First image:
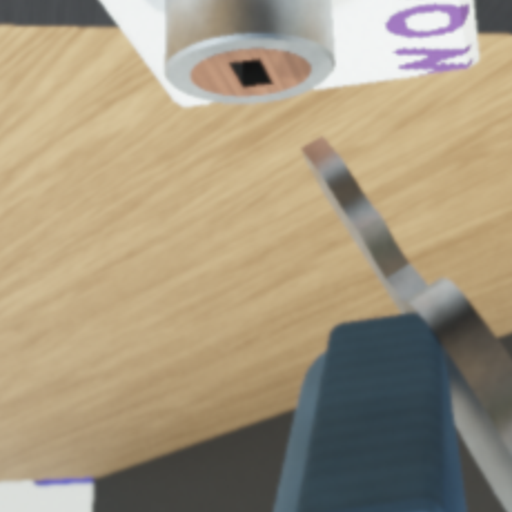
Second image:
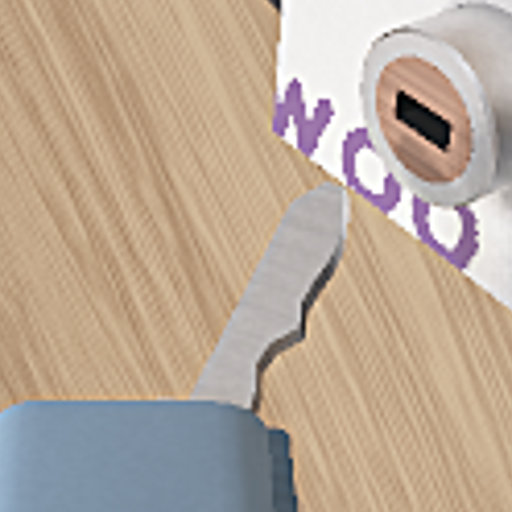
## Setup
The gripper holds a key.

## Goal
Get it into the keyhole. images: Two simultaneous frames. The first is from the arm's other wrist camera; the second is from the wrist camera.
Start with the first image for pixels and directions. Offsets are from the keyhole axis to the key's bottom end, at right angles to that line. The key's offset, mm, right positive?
5.9 mm

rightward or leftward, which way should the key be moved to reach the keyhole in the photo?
leftward

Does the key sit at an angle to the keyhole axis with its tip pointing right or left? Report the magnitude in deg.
21 degrees left

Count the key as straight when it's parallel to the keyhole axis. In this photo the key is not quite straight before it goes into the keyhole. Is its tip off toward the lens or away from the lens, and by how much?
Away from the lens, 28°

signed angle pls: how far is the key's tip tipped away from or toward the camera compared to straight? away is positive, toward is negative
+28°

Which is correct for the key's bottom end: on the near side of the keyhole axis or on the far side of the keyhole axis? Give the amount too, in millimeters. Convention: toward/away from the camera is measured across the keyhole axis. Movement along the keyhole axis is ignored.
0.6 mm to the far side

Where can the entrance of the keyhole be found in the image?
(251, 73)

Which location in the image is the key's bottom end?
(313, 147)

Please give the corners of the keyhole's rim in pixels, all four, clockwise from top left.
(227, 62), (260, 57), (273, 83), (242, 87)

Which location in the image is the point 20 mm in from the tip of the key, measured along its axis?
(408, 290)

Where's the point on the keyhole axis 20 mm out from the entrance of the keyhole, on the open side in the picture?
(255, 274)

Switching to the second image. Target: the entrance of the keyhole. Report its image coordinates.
(422, 120)

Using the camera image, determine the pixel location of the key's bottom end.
(338, 191)

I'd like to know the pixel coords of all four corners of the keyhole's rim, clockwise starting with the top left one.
(398, 87), (452, 124), (447, 153), (394, 117)

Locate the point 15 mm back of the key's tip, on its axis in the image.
(266, 332)

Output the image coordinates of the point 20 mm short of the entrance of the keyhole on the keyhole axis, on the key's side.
(251, 194)

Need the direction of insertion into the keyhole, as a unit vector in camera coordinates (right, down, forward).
[0.81, -0.45, 0.37]

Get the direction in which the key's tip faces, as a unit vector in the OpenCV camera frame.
[0.46, -0.87, 0.17]

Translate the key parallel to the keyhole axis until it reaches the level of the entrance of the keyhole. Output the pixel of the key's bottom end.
(402, 162)

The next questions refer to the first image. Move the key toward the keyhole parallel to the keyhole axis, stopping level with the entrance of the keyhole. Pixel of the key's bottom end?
(309, 71)

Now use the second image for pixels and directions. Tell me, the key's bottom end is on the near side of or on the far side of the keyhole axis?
far side

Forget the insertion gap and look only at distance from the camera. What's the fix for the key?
Move it toward the camera.

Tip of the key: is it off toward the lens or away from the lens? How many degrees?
Toward the lens, 4°

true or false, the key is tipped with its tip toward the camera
true
